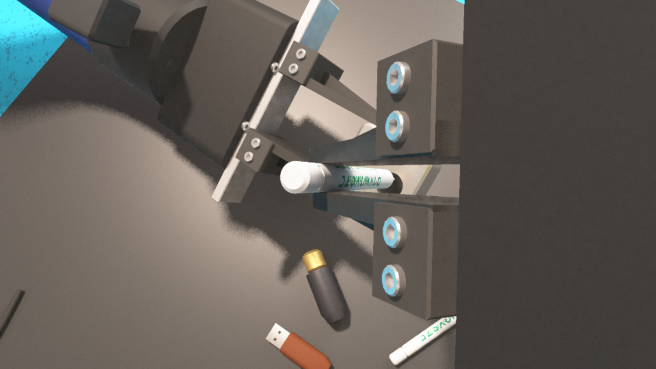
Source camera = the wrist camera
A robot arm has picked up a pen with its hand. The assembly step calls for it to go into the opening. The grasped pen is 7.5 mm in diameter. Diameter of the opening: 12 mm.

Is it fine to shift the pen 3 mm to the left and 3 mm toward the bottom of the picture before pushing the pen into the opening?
No. Swing the pen's back end 2 degrees to the right, pivoting on its leading end. Then make that move, and guide it straight in.
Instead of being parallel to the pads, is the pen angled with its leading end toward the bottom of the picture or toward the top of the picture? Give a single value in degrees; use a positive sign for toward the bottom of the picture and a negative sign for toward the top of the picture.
0
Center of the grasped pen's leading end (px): (393, 179)
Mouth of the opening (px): (389, 185)
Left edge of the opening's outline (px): (376, 185)
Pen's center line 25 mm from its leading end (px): (379, 178)
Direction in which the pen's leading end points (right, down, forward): [0.35, -0.01, 0.94]
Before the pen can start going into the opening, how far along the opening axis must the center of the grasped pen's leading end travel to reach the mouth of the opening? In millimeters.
Unclear when looking along the axis: probably 2 to 24 mm. A look from the side would settle it.
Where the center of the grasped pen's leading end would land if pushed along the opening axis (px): (395, 179)
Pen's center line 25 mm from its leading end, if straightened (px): (381, 178)
